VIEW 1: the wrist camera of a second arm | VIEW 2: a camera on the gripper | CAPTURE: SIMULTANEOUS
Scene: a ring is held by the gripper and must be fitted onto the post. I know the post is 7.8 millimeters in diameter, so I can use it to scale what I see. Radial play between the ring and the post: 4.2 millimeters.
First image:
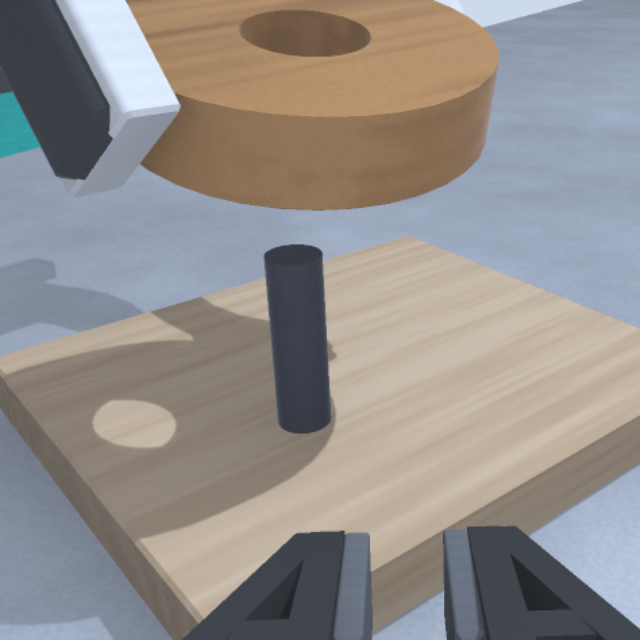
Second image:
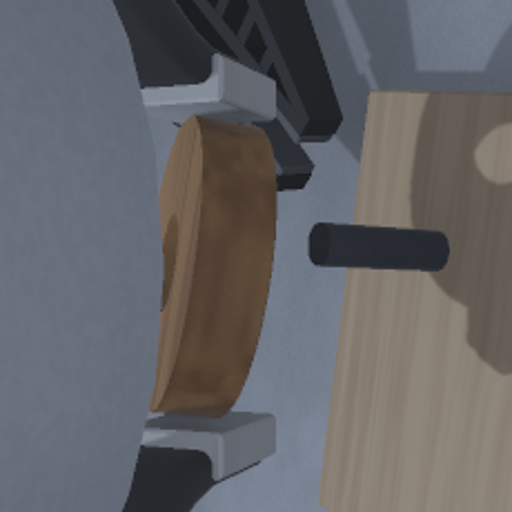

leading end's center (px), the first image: [304, 116]
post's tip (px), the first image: [293, 254]
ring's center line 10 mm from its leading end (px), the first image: [305, 41]
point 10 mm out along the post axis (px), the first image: [288, 182]
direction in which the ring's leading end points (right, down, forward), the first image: [-0.10, 0.79, 0.61]
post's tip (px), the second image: [318, 244]
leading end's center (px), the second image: [234, 271]
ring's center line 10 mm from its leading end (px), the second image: [174, 263]
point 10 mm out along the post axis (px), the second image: [268, 241]
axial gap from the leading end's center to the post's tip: 17.4 mm
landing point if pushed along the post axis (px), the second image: [324, 275]
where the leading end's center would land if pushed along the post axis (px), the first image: [311, 240]

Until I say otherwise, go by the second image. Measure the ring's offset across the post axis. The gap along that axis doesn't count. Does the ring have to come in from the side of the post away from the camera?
No

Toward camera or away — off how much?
2.3 mm toward the camera.

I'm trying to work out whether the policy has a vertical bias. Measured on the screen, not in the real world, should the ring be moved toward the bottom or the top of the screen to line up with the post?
Top

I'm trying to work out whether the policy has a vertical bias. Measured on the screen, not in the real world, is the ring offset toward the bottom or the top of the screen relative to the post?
Bottom

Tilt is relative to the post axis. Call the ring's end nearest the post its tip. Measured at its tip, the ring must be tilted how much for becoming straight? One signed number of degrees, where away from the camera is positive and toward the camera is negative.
+13°

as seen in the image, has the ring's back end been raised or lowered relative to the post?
it's been raised.
